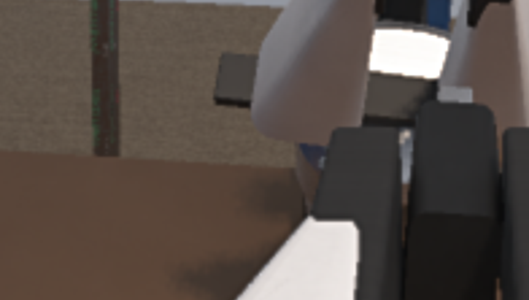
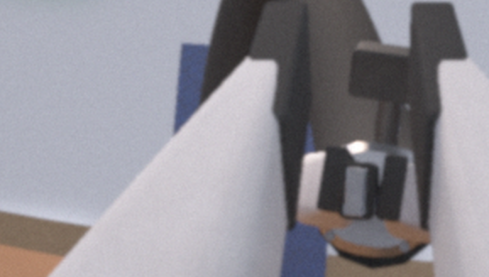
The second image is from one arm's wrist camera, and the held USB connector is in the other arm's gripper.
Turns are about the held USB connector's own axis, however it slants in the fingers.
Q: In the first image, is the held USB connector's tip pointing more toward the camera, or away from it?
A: Away
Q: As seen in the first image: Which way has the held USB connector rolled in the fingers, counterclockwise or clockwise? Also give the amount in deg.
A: Clockwise, 5°
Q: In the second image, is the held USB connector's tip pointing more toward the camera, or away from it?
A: Toward
